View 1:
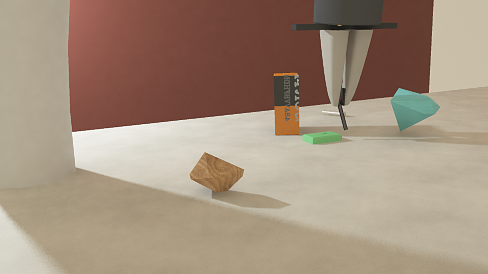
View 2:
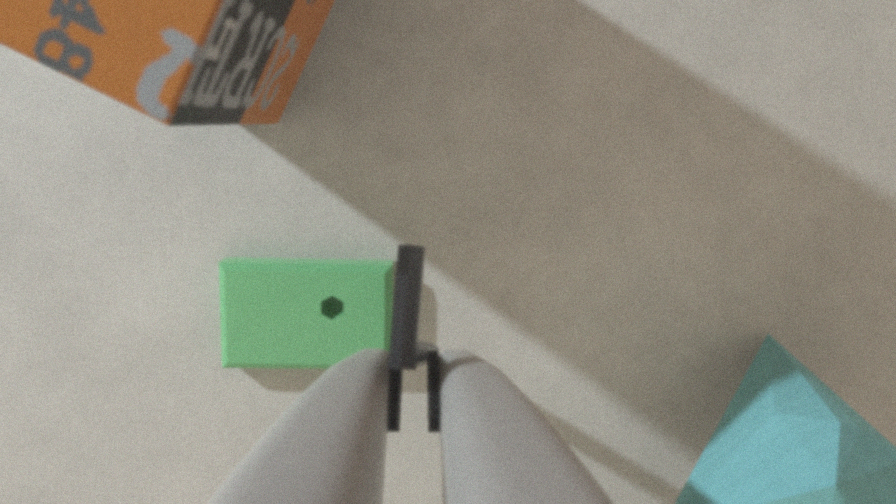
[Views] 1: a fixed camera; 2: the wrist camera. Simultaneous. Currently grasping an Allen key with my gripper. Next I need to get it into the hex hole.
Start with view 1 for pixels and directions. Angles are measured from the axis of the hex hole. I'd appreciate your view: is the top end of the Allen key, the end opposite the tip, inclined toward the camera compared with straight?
No
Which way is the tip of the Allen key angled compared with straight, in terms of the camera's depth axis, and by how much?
Toward the camera, 12°
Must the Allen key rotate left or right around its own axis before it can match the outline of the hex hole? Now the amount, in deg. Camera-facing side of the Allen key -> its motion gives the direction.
3° right
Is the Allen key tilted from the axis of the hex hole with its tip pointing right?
yes
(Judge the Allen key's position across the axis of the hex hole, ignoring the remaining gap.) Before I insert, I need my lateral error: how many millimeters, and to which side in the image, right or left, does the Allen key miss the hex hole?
23 mm, right
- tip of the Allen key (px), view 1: (346, 130)
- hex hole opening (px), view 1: (325, 133)
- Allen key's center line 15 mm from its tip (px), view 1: (342, 117)
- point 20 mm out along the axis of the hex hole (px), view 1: (325, 116)
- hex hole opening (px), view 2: (332, 307)
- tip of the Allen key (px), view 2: (430, 353)
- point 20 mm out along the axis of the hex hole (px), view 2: (320, 333)
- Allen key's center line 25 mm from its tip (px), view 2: (418, 353)
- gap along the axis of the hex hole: 3 mm
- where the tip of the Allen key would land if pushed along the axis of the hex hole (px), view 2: (429, 348)
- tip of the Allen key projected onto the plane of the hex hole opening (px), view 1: (345, 132)
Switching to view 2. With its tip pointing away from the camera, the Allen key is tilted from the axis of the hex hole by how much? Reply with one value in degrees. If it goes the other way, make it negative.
+16
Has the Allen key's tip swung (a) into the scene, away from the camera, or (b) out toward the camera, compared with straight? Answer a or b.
a
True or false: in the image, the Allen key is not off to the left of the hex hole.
True
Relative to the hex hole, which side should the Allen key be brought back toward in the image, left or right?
Left
